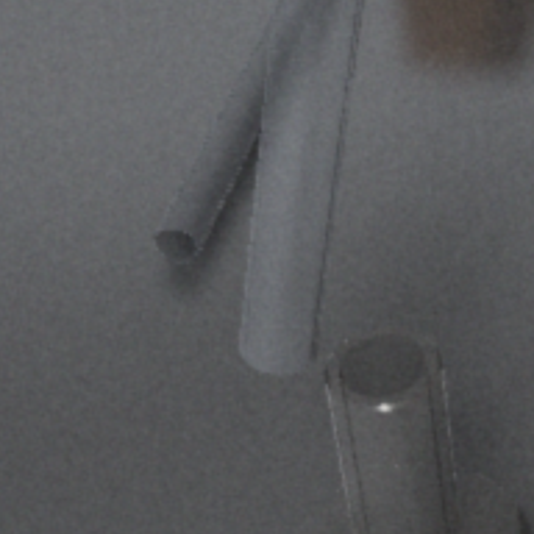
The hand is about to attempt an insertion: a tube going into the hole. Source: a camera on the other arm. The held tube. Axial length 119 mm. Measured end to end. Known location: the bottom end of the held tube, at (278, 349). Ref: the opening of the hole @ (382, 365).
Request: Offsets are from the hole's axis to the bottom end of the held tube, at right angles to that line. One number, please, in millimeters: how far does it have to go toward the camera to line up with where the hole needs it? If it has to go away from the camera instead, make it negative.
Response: -2.8 mm
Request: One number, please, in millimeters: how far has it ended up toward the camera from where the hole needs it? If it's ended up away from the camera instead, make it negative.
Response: +2.8 mm
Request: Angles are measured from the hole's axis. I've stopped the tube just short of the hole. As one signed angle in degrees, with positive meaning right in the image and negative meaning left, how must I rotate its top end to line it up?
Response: -14°
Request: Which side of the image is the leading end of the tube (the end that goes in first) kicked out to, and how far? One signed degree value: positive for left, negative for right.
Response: 14°
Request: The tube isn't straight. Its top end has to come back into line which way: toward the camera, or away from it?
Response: toward
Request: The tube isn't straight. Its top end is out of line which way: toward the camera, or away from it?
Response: away
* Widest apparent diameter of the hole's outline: 88 px
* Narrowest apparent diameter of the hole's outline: 61 px
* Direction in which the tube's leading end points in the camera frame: [-0.19, 0.84, 0.51]
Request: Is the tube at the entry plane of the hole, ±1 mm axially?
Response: No
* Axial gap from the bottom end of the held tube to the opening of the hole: 8.1 mm
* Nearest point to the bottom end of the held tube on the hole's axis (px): (375, 313)
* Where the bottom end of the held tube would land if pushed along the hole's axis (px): (289, 401)
